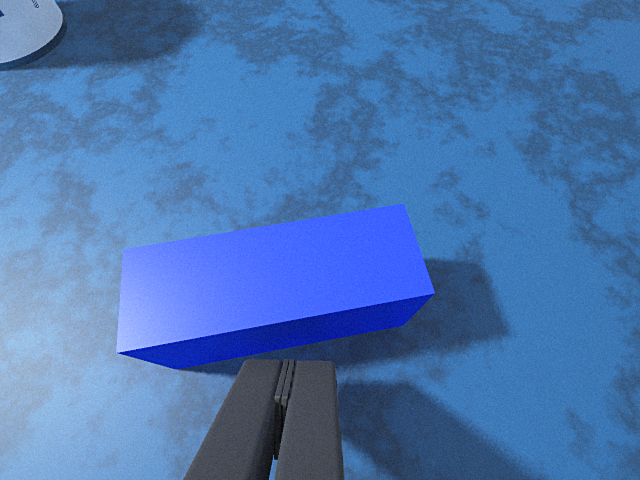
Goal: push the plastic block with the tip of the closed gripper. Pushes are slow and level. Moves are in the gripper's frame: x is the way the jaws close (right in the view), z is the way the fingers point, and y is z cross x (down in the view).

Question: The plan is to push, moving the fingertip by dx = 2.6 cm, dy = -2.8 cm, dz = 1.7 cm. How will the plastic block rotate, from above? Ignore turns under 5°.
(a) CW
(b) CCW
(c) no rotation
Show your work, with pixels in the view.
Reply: The push goes from (289, 384) to (364, 290).
In the view, it goes mostly up.
The center of mass is at (281, 292). Projected to the push's height, it's at (279, 286).
The push's line passes right of the center of mass.
Pushing up, right of the center of mass, turns it counterclockwise.
Answer: b

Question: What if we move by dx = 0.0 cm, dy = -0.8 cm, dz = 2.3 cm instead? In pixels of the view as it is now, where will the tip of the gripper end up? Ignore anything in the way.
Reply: (295, 334)

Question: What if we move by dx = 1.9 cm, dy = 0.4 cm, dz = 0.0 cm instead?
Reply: (347, 396)

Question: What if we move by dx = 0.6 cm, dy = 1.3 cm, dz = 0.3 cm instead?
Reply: (307, 418)

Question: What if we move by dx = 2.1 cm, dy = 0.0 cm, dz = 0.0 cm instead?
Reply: (353, 386)
